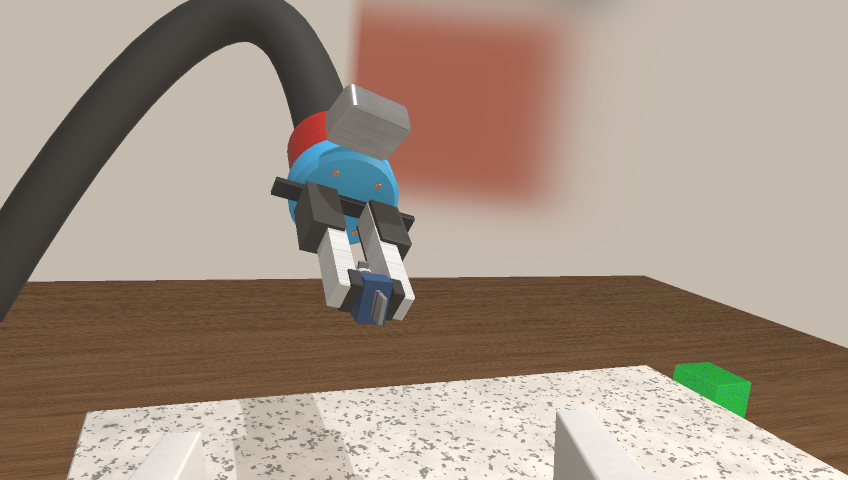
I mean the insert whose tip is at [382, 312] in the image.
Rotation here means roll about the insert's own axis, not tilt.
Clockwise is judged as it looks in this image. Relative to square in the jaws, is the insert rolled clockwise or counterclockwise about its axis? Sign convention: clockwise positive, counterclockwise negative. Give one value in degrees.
-7.3

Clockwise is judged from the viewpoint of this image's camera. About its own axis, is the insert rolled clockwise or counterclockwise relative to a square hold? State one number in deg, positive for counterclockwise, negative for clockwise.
7.3

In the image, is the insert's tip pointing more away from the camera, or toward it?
toward
